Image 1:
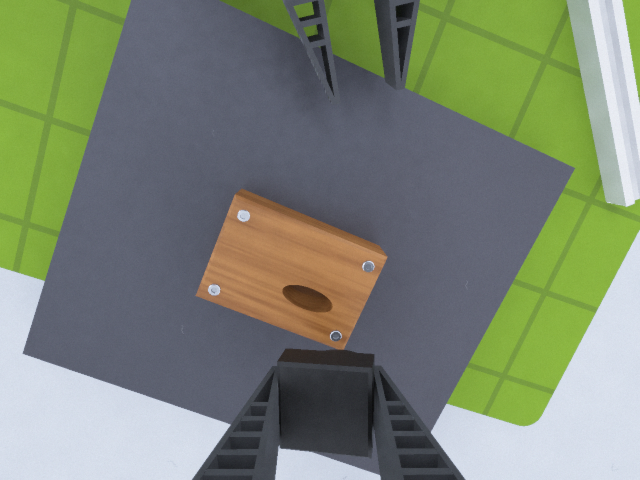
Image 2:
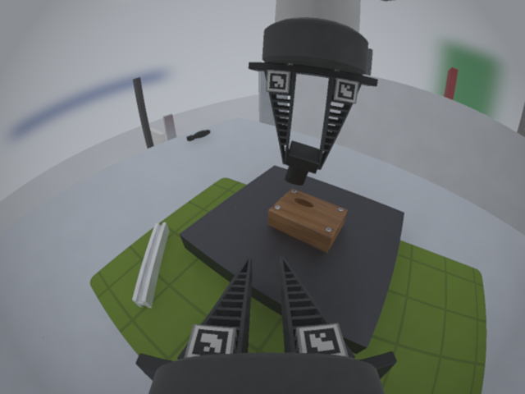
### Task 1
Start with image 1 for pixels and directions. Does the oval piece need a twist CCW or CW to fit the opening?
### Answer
It needs a 24° twist CW.
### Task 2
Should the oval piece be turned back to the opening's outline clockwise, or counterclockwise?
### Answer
clockwise
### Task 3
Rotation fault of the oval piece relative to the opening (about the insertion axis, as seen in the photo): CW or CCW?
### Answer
CCW
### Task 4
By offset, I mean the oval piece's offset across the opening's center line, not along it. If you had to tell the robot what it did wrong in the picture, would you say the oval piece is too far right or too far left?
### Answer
I'd say it's too far right.
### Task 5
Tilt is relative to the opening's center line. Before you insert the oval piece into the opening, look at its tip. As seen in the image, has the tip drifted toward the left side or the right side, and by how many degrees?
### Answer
The right side, 12 degrees
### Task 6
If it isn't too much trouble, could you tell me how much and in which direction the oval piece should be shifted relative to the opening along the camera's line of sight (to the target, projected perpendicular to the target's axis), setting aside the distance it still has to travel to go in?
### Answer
21.6 mm toward the camera
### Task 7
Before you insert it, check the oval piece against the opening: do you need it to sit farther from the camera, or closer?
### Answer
Closer
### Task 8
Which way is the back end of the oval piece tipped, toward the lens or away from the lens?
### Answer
Toward the lens
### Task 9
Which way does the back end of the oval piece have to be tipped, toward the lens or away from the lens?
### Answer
Away from the lens
